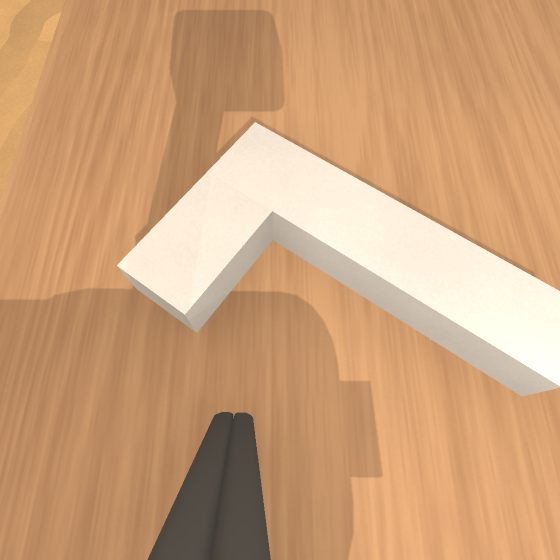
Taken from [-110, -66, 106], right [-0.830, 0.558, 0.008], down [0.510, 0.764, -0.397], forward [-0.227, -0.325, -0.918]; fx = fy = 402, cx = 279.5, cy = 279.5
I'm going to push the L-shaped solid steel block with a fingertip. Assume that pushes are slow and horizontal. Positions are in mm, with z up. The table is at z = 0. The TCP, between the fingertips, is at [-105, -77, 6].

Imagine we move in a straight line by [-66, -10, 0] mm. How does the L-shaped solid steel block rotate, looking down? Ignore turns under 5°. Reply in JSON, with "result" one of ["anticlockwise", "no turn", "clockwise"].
{"result": "anticlockwise"}

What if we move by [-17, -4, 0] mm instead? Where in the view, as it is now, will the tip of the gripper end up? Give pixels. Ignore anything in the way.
[282, 367]
